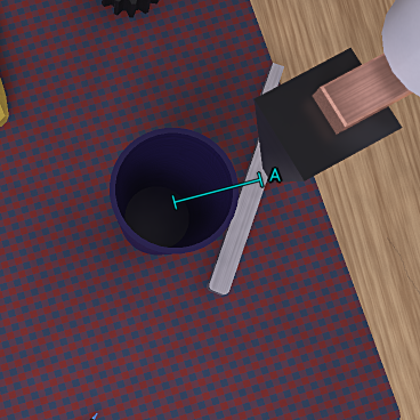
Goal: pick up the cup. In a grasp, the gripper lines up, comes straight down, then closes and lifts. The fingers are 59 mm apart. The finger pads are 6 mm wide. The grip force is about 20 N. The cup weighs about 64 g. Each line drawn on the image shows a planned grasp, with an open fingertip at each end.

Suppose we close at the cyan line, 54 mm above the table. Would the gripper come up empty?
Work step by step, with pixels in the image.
Open fingertips: (174, 202) and (260, 179)
Way in: clear.
The fingers overlap it by 36 mm from their tips.
Width at the pads: 7 mm
Once gripped, the pads press on it head-on.
Weight: about 64 g
Center of mass: (163, 206), 35 mm horizontally from the middle of where it's gripped
The pads can hold that.
Answer: No.
